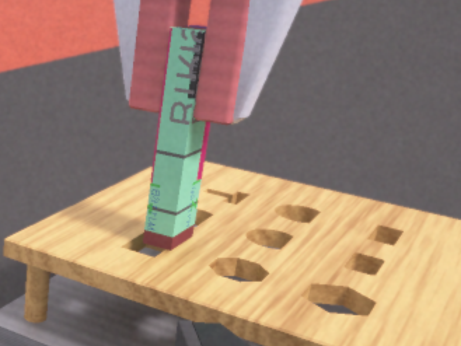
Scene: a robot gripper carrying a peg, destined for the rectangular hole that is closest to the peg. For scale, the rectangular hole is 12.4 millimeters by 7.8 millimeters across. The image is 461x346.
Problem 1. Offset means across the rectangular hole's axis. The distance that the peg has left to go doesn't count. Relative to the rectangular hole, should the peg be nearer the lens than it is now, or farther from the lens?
Nearer
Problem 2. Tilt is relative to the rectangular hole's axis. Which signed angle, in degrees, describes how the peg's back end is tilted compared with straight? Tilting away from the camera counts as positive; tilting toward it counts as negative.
+2°
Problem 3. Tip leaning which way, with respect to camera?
Toward the camera.
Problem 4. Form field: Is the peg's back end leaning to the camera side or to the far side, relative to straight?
The back end leans 2° to the far side.
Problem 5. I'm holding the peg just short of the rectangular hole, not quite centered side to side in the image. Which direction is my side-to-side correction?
Leftward.
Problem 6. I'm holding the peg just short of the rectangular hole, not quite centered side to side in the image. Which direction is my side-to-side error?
Rightward.
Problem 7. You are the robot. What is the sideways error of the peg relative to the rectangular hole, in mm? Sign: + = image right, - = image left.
+3.4 mm
